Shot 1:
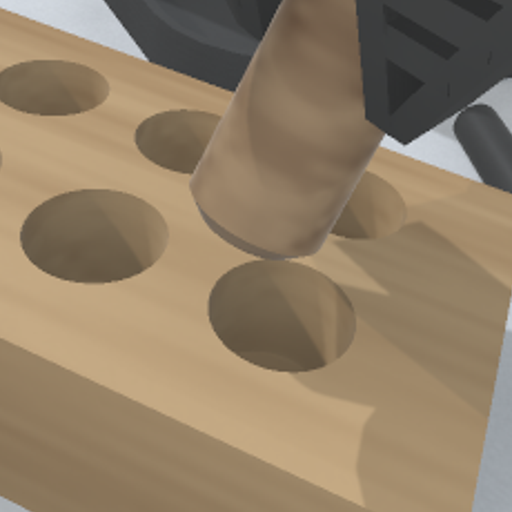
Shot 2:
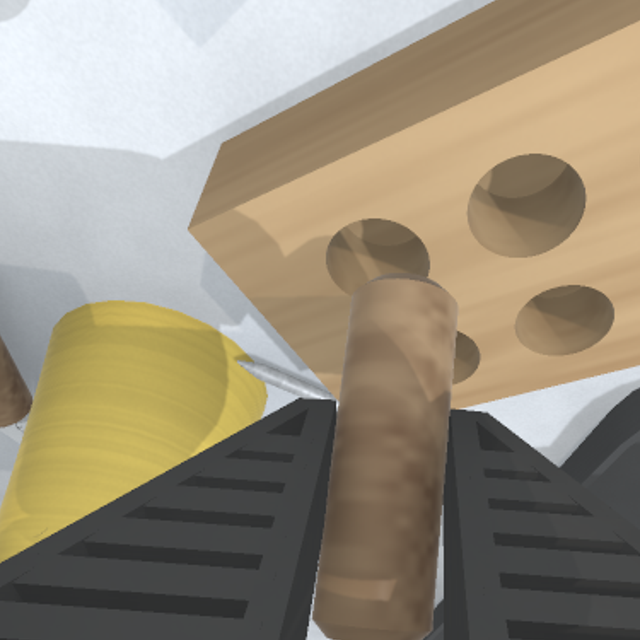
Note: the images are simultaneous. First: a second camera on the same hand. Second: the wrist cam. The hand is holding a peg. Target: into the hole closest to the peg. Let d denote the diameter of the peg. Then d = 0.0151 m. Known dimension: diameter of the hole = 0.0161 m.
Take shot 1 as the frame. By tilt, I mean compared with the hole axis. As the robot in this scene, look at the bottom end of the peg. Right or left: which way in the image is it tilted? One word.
left

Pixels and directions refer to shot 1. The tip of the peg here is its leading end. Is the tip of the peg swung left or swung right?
It's swung left.

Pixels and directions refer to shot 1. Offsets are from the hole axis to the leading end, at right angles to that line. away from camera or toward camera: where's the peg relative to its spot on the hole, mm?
away from camera, 1.0 mm

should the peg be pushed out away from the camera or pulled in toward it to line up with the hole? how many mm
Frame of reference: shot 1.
pulled in toward the camera, 1.0 mm

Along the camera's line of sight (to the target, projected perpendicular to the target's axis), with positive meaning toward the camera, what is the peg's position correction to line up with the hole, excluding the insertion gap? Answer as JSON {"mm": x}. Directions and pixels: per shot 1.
{"mm": 1.0}

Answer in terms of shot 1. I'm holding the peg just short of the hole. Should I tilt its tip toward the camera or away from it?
Away from the camera.

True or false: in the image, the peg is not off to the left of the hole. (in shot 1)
False
